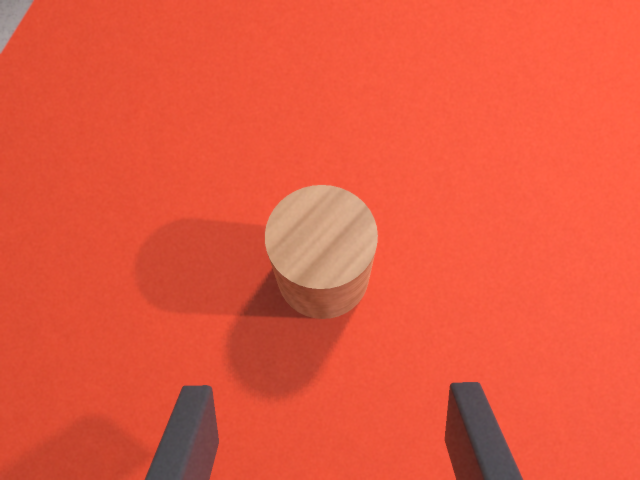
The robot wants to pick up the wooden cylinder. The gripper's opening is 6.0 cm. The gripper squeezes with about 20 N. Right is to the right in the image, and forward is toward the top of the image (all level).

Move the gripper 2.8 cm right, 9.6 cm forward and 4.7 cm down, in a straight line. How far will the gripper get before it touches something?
About 7.3 cm
